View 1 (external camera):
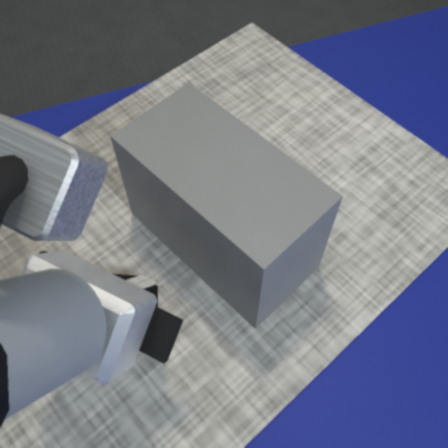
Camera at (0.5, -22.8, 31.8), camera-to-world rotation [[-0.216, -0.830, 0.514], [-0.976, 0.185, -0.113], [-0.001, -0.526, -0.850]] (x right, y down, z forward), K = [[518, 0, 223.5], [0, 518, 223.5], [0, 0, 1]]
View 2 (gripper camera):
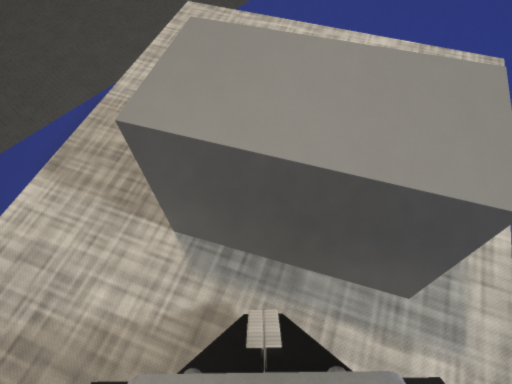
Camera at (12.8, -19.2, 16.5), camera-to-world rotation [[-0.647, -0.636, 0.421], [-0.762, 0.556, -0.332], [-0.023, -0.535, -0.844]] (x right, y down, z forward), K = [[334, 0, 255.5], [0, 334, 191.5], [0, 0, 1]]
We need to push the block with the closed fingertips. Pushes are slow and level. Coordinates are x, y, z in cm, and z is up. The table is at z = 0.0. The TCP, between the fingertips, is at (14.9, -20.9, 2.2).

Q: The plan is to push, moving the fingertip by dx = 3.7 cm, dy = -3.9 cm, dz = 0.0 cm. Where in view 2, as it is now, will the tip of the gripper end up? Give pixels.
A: (274, 209)

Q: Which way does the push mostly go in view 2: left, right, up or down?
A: up

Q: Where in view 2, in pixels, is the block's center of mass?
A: (306, 165)

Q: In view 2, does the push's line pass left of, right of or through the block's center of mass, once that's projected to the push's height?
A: Left of it

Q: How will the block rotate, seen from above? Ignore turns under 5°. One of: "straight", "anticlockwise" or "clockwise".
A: clockwise
